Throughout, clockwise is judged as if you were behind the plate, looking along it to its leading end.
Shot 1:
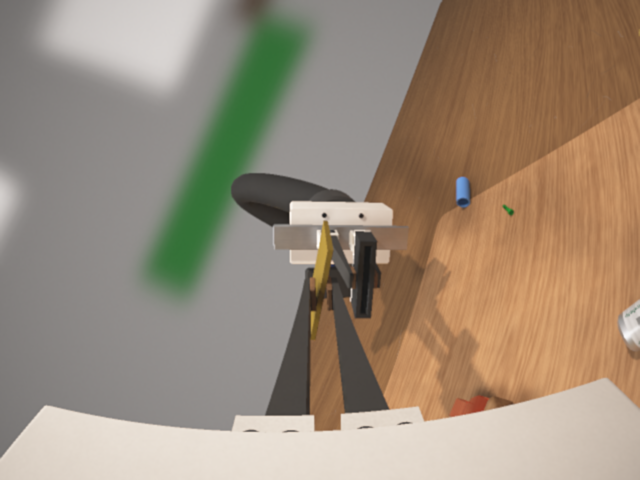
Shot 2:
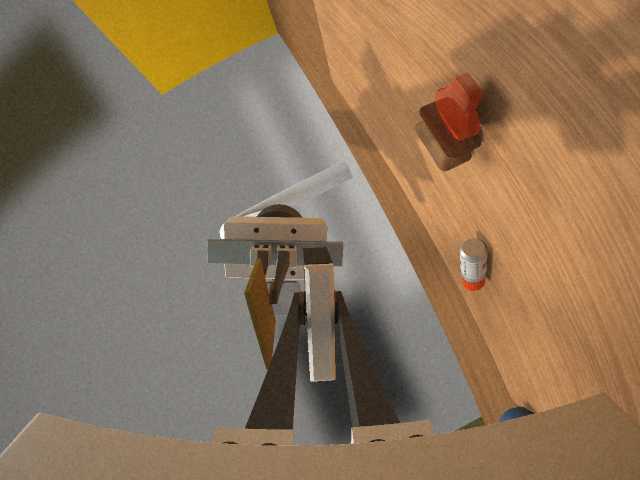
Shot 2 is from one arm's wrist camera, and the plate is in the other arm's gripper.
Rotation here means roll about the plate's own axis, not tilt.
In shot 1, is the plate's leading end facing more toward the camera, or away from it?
away
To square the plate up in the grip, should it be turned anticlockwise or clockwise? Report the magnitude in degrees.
12.8 deg anticlockwise
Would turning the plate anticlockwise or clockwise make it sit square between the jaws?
anticlockwise
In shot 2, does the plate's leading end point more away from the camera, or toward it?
toward
